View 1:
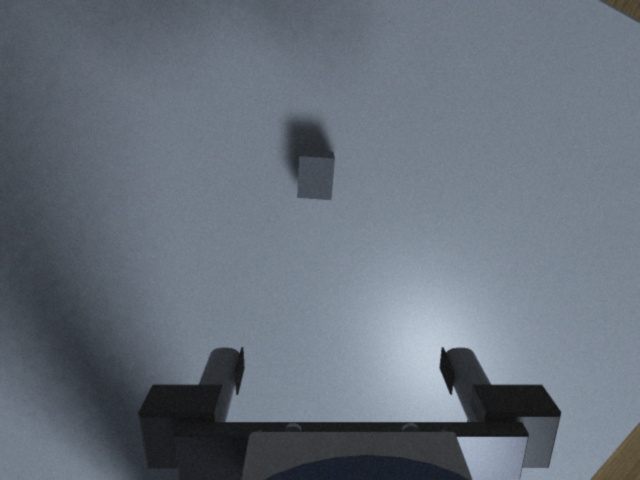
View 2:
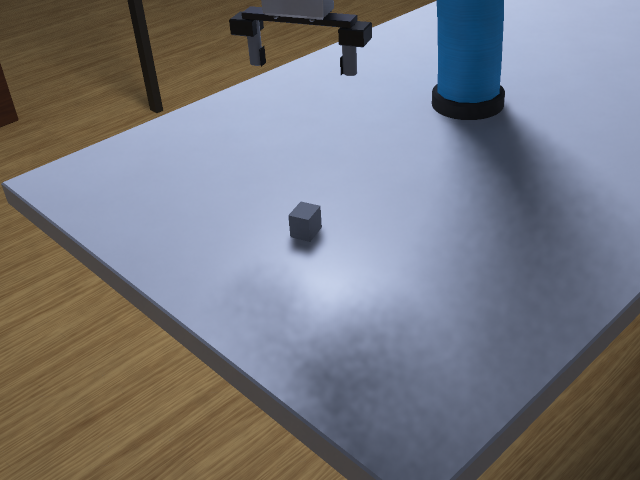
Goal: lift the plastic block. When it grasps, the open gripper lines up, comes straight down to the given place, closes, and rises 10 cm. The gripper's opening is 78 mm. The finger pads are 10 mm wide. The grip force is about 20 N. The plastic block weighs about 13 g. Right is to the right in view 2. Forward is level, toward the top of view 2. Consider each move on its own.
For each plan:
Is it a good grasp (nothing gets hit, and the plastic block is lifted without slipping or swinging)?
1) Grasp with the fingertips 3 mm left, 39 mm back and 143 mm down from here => Yes
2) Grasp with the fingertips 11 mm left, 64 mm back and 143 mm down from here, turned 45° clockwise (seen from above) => No
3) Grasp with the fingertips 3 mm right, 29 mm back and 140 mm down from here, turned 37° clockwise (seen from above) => No
